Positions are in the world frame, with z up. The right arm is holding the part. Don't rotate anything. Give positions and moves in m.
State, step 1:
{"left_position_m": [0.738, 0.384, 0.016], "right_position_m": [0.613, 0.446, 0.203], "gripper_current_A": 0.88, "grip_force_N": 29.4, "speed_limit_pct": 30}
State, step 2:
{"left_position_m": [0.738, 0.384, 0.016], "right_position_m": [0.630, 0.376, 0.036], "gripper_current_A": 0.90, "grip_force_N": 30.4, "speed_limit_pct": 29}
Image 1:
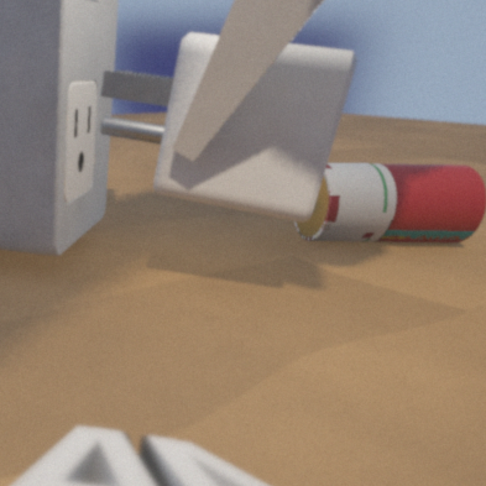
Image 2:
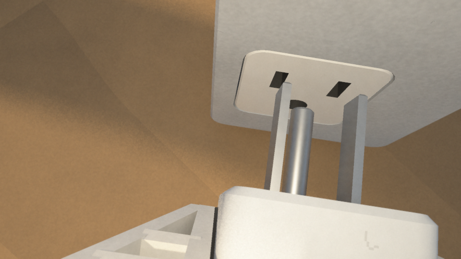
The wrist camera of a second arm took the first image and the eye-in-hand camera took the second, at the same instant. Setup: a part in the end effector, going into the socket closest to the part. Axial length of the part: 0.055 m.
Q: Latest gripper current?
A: 0.90 A
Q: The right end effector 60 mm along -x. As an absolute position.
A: [0.570, 0.376, 0.036]
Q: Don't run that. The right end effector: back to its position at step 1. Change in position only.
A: [-0.017, 0.070, 0.167]
